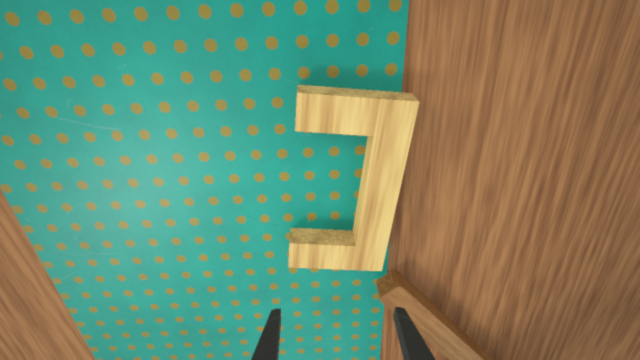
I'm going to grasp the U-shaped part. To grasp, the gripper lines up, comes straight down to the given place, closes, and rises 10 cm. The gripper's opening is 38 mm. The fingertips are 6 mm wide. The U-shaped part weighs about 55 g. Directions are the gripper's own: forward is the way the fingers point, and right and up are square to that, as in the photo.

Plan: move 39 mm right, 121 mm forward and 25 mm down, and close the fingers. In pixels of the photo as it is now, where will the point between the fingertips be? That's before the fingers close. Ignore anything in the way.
(379, 191)

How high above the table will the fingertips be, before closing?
11 mm

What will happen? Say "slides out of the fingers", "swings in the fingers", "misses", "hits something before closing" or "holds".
holds

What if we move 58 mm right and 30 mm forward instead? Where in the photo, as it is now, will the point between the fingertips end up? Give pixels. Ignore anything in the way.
(472, 252)

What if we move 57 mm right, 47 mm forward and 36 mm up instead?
(471, 155)

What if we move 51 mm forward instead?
(329, 221)

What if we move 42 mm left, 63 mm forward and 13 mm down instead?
(245, 229)

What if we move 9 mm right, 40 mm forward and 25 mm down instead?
(348, 279)

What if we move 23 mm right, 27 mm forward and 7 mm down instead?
(387, 270)
